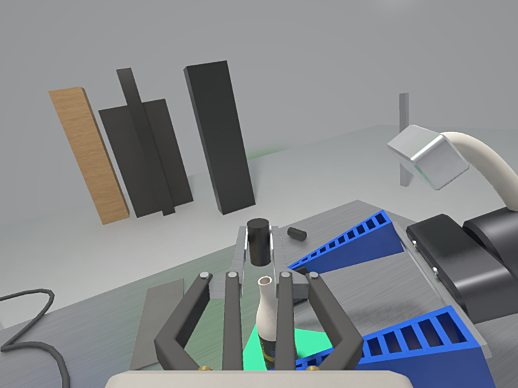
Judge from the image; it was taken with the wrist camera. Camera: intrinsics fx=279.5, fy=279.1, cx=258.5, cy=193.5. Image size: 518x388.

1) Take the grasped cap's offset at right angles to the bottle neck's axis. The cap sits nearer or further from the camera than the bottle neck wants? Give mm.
Nearer, 8.9 mm.
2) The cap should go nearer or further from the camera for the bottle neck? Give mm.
Further, 8.9 mm.
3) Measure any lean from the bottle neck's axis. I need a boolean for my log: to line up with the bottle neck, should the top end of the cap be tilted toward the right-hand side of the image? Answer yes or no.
no
